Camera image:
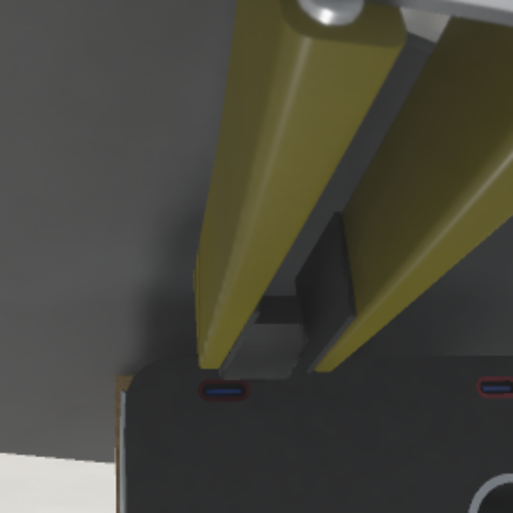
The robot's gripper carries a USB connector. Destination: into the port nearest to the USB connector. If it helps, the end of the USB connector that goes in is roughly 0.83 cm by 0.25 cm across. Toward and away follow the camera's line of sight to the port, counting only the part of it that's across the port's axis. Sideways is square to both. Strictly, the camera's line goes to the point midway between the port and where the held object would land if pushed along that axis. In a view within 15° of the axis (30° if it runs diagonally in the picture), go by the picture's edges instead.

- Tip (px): (248, 375)
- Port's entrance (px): (224, 390)
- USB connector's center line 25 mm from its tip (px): (269, 321)
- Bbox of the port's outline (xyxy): [202, 383, 245, 397]
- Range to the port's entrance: 17.3 cm
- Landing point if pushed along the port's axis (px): (242, 389)
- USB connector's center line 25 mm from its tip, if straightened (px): (269, 320)
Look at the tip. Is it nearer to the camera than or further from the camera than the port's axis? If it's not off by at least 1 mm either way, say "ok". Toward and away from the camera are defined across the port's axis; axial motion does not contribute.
Further
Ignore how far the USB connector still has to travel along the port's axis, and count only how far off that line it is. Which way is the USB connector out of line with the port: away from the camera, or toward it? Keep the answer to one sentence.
It is out of line away from the camera.
